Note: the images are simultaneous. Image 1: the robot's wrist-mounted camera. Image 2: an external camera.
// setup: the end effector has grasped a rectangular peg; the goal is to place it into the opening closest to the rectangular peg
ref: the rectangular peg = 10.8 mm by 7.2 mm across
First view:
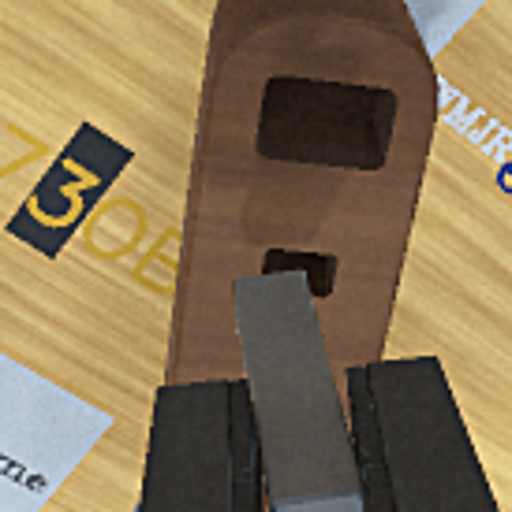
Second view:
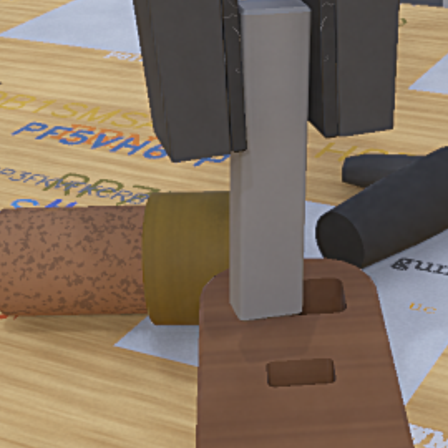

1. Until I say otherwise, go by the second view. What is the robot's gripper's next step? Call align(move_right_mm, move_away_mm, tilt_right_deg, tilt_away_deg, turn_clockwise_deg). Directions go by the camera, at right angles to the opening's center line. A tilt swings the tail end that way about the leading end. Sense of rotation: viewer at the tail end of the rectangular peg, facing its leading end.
align(5.3, -2.3, -4, -1, 14)
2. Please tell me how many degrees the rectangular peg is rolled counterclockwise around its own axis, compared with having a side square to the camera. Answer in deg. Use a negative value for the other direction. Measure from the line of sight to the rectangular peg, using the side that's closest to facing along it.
17
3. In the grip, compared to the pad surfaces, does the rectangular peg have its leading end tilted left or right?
Left
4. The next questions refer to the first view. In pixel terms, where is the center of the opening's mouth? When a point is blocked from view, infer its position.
x=298, y=273
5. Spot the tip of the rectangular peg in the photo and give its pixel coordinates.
x=269, y=293
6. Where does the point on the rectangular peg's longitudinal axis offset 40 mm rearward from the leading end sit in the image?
x=306, y=459
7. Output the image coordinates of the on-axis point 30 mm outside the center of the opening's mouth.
x=311, y=383
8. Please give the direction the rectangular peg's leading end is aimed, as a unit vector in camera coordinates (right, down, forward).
[-0.18, -0.57, 0.80]
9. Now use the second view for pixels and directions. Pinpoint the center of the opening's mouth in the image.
x=300, y=372
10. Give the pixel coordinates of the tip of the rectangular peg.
x=265, y=309
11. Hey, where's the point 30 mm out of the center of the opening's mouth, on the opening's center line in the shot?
x=293, y=211
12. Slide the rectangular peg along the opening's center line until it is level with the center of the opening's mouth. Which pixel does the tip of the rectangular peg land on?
x=269, y=366
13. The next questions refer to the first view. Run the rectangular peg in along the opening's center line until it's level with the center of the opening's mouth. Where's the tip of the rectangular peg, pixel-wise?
x=267, y=256
